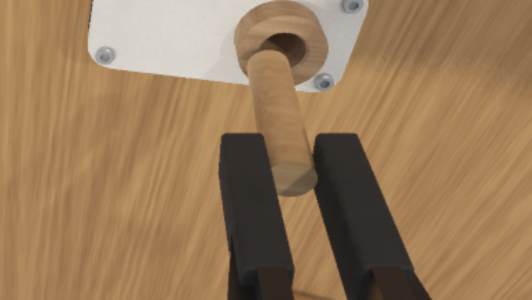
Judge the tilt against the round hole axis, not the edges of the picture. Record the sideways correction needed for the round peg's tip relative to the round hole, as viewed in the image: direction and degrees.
Left, 3°
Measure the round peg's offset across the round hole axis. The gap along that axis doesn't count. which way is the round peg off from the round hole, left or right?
left
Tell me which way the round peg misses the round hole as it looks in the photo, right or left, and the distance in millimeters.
Left, 4.9 millimeters
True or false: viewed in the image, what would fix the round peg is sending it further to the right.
True
